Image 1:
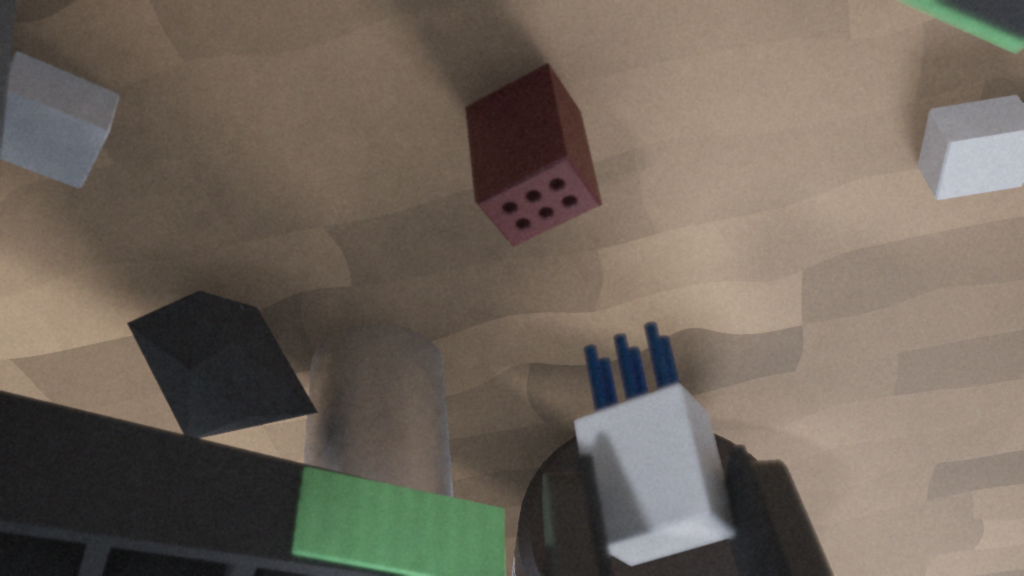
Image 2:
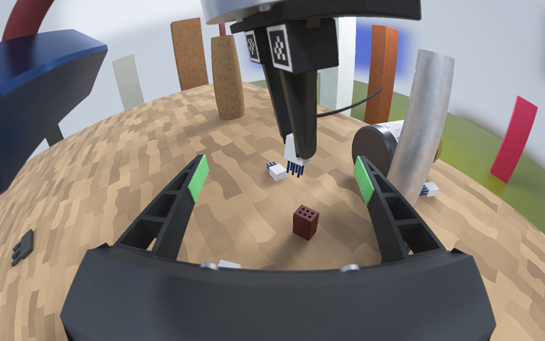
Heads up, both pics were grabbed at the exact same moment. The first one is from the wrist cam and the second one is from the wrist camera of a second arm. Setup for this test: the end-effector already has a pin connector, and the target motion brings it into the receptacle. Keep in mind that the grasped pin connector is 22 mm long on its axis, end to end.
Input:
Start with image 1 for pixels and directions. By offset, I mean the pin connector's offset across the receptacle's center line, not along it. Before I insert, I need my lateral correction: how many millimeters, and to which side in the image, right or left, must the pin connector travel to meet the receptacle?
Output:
7 mm, left
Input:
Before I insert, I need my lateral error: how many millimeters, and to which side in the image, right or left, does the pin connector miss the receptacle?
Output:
7 mm, right
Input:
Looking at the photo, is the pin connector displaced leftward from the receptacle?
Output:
No
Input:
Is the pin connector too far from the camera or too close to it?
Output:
Too close to the camera, by 5 mm.
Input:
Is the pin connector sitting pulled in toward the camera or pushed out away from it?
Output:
Pulled in toward the camera, 5 mm.
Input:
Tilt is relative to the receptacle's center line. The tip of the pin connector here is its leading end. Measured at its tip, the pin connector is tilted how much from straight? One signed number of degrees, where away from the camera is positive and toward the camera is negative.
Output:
-9°
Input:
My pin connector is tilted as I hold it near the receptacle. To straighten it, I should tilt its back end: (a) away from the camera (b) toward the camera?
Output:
b
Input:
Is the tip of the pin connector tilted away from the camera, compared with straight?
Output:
No
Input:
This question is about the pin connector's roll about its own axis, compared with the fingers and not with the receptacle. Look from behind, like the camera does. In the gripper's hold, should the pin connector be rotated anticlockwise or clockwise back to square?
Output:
It should be rotated clockwise by 31 degrees.
